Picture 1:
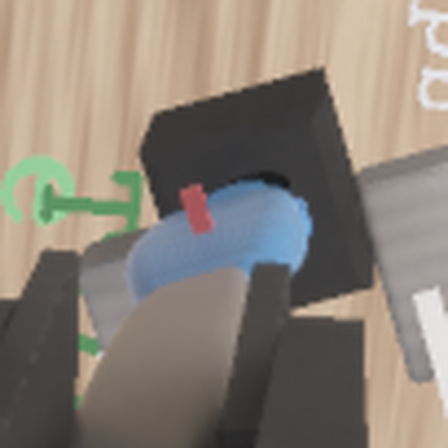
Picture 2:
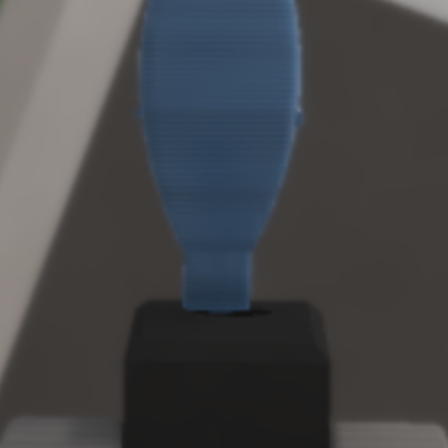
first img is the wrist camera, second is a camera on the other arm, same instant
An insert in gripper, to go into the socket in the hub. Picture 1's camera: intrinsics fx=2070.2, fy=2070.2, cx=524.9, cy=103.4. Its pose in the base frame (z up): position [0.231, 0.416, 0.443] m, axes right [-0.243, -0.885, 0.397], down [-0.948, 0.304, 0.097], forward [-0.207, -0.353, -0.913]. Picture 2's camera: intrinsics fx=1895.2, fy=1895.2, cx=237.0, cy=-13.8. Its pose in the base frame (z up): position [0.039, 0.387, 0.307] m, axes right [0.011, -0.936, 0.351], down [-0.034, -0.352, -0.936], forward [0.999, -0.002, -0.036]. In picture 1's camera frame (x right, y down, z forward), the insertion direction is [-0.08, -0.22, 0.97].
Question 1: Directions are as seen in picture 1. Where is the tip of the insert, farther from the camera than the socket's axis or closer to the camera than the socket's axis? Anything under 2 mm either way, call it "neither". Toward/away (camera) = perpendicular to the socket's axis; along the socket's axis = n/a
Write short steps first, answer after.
Picture 1: tip at x=236, y=196, socket at x=252, y=191
Picture 2: tip at x=216, y=308, socket at x=232, y=311
Let g be the gap along the axis, d the offset away from picture 1's camera, and s the offset to the right in picture 1
s ≈ -1.2 mm
In picture 1 it looks 0.6 mm out along the axis: 0.26 g + 0.96 d + 0.01 s = 0.6
In picture 2 it looks 0.2 mm out along the axis: 0.97 g - 0.21 d - 0.1 s = 0.2
Solving: g = 0.2 mm, d = 0.6 mm
Answer: neither
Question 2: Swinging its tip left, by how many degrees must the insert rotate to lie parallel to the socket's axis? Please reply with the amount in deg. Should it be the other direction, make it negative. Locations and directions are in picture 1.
1
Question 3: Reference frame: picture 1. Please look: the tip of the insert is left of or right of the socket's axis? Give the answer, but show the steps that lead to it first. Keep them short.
Tip at x=236, y=196, socket at x=252, y=191
Gap along the axis ≈ 0.2 mm
Pushed straight in, it lands at x=236, y=195
Its miss has a component of 14.9 px left
Scale that way ≈ 12.08 px/mm
Offset = 14.9 / 12.08 = 1.2 mm
Answer: Left
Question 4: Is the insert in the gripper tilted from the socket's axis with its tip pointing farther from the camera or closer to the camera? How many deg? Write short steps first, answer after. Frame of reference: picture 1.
If it were straight, the insert would be seen about 15° from end-on
It's seen about 13° from end-on
Its tail end leans 15 - 13 = 2° closer to the camera, so its tip points farther from the camera
Answer: 2° farther
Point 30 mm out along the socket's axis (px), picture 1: x=233, y=304
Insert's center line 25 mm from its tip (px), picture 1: x=212, y=270
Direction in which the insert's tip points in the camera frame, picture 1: [-0.07, -0.17, 0.98]
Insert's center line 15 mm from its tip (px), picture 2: x=219, y=126
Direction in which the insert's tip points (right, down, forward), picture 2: [-0.02, 1.00, 0.01]
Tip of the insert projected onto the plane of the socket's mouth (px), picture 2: x=216, y=311
